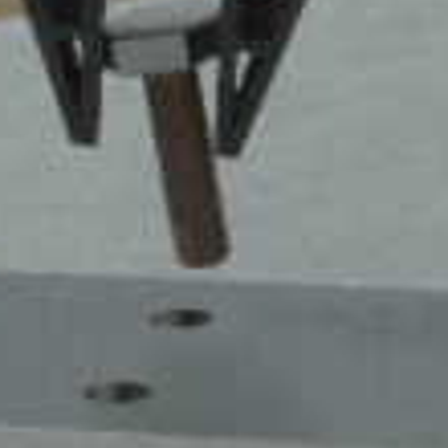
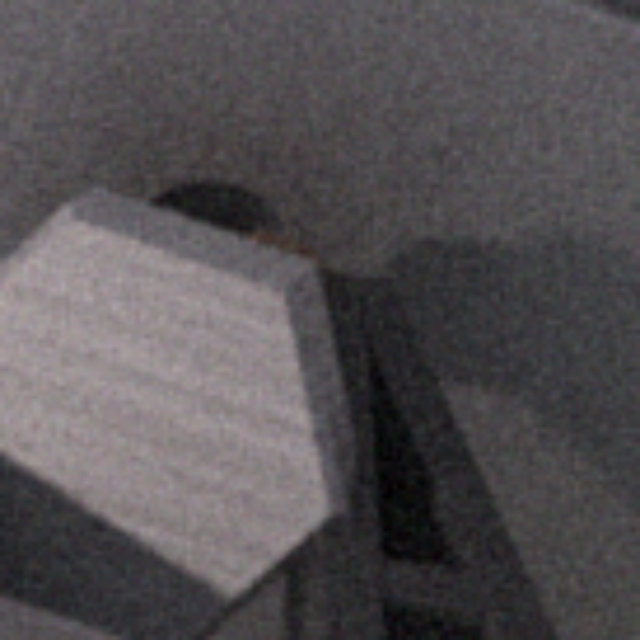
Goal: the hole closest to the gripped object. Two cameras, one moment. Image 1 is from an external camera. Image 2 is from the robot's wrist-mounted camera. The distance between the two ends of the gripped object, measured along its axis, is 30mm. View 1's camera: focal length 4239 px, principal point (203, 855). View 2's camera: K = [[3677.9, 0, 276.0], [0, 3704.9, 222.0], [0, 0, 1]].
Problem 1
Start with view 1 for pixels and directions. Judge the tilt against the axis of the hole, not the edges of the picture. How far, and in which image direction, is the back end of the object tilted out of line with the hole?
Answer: 8° to the left
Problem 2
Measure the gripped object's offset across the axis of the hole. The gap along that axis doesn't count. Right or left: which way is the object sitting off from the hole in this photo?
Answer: right
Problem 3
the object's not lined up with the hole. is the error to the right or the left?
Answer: to the right
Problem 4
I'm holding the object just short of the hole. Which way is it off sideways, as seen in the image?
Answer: Right.
